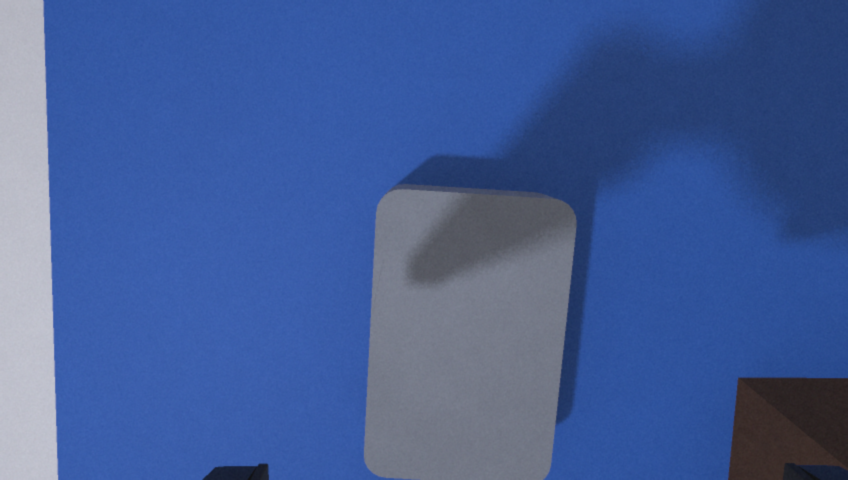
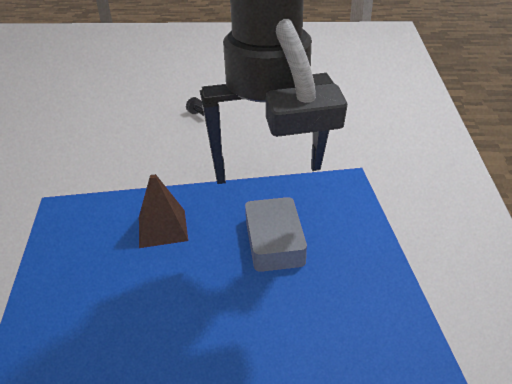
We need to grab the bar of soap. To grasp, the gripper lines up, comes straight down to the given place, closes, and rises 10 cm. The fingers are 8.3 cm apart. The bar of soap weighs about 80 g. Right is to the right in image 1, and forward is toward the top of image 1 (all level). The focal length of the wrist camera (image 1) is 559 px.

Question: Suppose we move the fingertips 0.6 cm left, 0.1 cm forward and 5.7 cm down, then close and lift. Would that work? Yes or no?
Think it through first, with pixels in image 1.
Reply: Open fingertips: (304, 349) and (620, 348)
Their height above the table: 2.7 cm
Way in: clear.
Between the pads: nothing. They close 0.4 cm short of it.
Answer: No
